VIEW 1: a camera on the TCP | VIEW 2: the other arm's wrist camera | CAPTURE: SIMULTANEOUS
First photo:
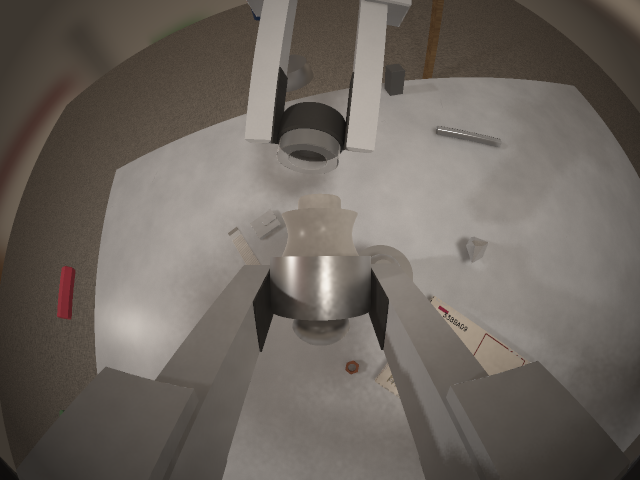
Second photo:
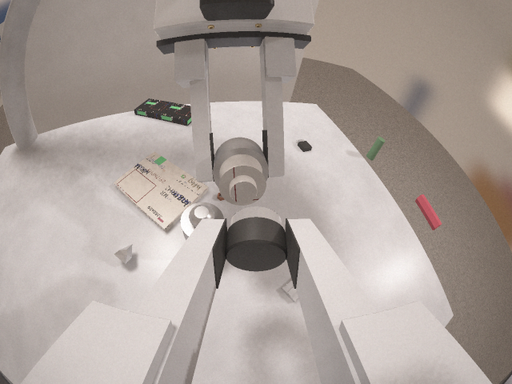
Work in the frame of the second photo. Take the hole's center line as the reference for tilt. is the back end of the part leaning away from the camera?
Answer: yes
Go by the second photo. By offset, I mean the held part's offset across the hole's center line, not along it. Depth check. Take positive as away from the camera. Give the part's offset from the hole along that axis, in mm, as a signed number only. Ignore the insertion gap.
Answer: -5.0
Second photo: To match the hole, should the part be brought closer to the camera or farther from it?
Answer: Farther
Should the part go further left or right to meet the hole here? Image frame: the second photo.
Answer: right
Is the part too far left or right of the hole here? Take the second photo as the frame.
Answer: left
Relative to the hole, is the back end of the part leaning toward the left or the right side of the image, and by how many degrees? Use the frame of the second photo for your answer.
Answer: Toward the left side, 7 degrees
